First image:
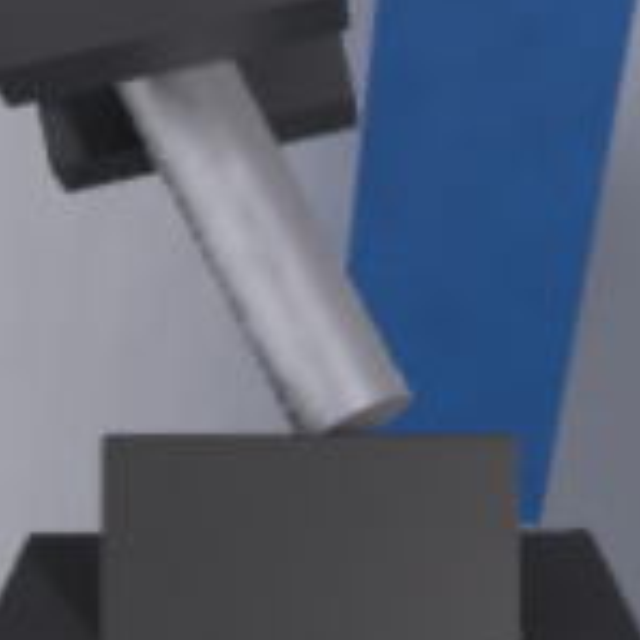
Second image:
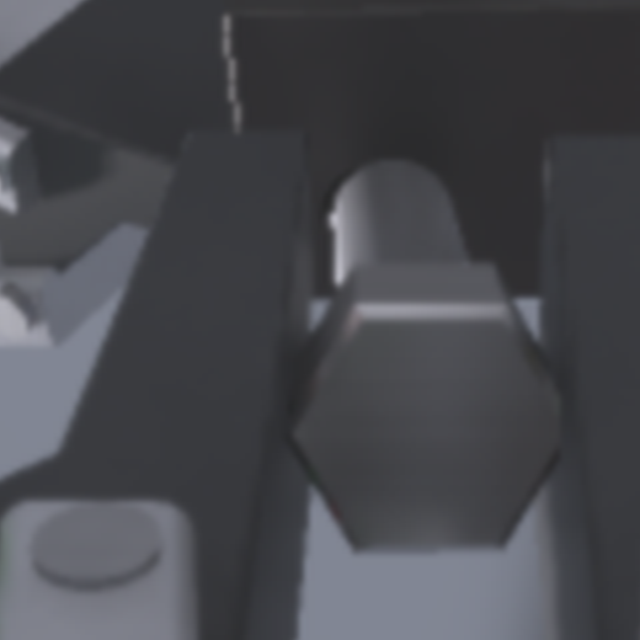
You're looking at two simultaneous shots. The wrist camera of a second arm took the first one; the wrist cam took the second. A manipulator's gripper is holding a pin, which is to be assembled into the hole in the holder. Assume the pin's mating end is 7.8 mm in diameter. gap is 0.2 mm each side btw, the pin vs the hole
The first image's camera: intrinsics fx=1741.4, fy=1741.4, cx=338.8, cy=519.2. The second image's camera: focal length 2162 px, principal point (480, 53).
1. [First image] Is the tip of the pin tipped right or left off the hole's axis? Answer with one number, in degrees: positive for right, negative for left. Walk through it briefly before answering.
Tip at (357, 425)
20 mm back along its center line: (221, 163)
If it were straight, that would be at (355, 122)
The difference has a component of 135.6 px left
At about 15.18 px/mm, that's 135.6 / 15.18 = 8.9 mm
Its rear end leans asin(8.9 / 20) = 26° that way, so its tip points right
Final answer: 26

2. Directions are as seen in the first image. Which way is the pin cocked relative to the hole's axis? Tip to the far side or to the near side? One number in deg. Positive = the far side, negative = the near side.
-5

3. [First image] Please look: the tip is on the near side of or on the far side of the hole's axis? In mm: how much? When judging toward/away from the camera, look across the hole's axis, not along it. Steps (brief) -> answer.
The first image: tip at (357, 425), hole at (373, 452)
The second image: tip at (393, 217), hole at (383, 211)
Let g be the gap along the axis, d the offset away from the first image's camera, and s the offset to the right in the first image
s ≈ -1.0 mm
In the first image it looks 1.8 mm out along the axis: 0.99 g - 0.12 d = 1.8
In the second image it looks 0.7 mm across the axis (right is positive): 1.0 d + 0.07 s = 0.7
Solving: g = 1.9 mm, d = 0.8 mm
Final answer: 0.8 mm to the far side
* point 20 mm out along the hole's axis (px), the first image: (371, 146)
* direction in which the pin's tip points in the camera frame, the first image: [0.45, 0.88, -0.16]
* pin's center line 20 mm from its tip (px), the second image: (406, 292)
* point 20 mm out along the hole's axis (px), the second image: (370, 421)
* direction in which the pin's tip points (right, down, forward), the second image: [-0.08, -0.14, 0.99]
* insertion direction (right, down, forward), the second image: [0.00, -0.57, 0.82]
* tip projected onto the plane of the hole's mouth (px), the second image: (394, 199)
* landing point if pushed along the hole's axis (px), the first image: (357, 454)
